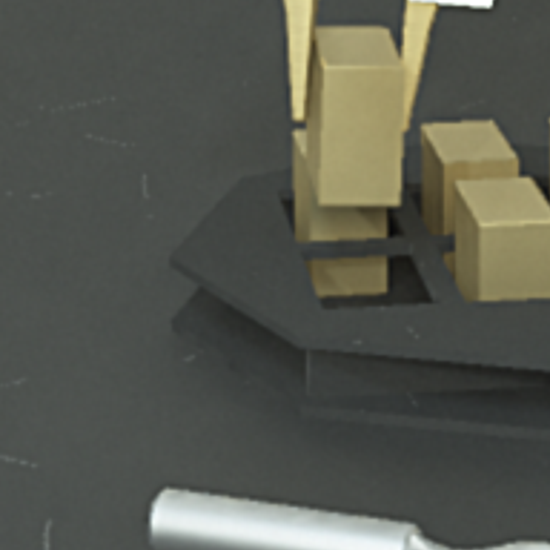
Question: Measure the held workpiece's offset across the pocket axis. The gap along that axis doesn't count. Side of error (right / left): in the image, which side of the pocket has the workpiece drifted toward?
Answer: Left

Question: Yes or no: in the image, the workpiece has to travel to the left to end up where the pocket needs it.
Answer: No

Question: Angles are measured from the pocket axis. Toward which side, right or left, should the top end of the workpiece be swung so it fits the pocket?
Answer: left

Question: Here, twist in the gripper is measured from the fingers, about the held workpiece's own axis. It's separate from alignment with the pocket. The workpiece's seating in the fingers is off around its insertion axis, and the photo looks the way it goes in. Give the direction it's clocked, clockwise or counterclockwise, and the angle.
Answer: counterclockwise, 10°

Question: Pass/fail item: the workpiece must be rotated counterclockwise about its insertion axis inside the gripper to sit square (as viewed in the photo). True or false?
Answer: False

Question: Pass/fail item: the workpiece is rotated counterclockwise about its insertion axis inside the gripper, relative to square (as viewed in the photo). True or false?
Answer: True
